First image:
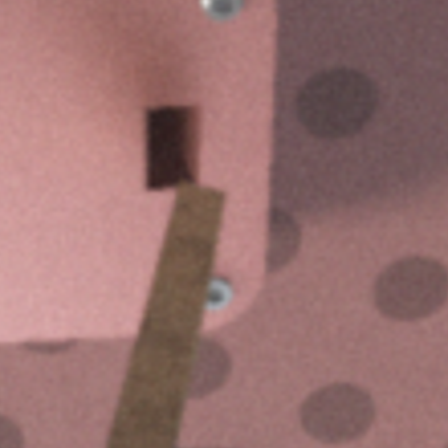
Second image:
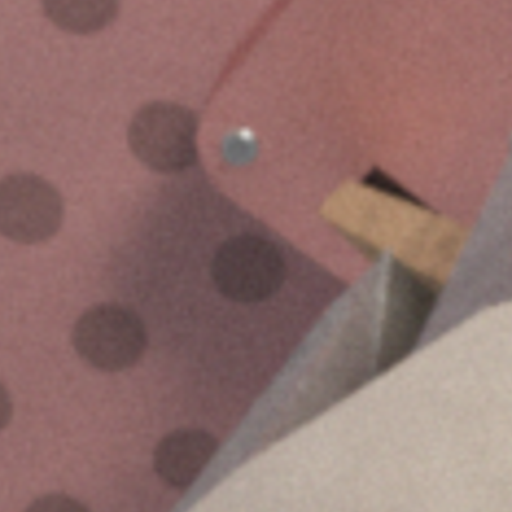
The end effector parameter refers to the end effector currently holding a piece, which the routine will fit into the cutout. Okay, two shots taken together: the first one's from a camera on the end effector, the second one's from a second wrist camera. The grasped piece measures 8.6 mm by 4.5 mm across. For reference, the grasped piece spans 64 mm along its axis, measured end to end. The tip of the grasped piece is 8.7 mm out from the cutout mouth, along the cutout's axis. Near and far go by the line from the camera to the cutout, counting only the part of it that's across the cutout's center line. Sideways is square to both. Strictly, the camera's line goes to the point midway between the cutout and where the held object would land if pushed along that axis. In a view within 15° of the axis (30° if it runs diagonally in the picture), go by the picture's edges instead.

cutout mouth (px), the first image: x=172, y=148
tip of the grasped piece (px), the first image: x=197, y=223
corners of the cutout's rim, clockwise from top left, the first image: x=144, y=107, x=201, y=104, x=199, y=188, x=143, y=191
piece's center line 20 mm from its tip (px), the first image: x=169, y=339
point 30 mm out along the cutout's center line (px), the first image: x=256, y=316
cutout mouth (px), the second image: x=393, y=209
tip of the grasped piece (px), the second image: x=361, y=223
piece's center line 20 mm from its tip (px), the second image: x=403, y=245
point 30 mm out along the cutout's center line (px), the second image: x=390, y=332
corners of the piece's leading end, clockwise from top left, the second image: x=345, y=179, x=405, y=234, x=376, y=267, x=316, y=212
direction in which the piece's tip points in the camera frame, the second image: [-0.26, -0.01, 0.97]
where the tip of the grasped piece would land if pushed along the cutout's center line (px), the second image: x=363, y=193
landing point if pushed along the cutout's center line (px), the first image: x=176, y=179
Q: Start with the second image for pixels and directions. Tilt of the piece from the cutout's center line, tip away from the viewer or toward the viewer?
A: away
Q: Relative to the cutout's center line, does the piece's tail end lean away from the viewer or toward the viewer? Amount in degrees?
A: 17° toward
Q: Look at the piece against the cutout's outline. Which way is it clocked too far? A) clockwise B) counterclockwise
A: A
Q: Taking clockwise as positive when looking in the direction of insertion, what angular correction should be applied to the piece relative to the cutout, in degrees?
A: -6°
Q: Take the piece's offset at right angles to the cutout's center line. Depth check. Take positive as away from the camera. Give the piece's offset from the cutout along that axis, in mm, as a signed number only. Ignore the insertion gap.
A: -1.8
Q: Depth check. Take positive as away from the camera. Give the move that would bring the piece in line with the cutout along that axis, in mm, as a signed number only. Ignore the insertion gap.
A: +1.8
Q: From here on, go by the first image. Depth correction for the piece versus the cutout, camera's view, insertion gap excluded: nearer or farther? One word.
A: nearer
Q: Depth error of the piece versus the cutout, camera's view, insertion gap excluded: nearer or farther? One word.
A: farther
